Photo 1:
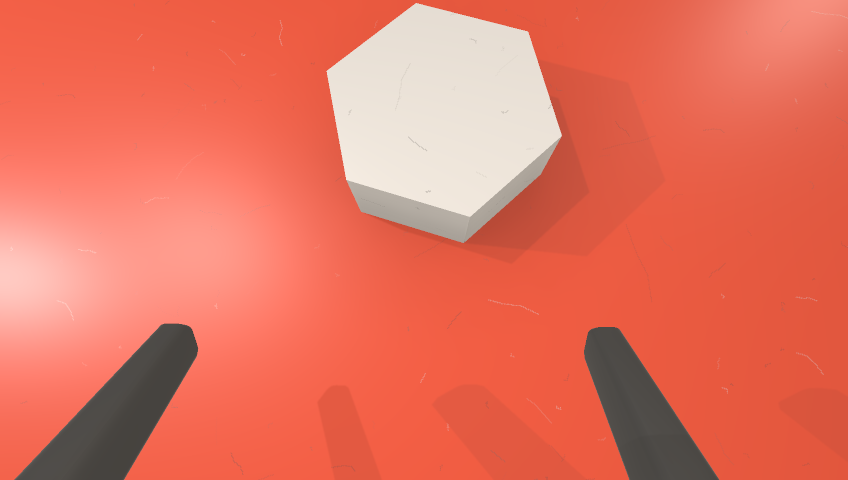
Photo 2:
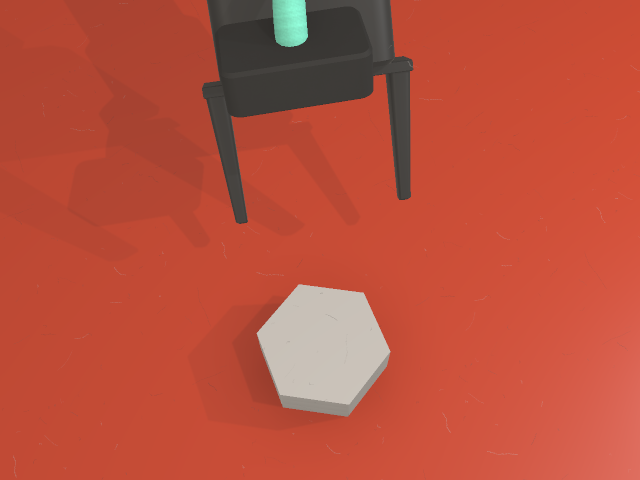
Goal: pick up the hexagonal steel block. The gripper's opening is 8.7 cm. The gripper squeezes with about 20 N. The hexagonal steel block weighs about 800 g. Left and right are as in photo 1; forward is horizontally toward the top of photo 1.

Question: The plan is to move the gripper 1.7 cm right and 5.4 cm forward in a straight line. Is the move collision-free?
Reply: Yes.
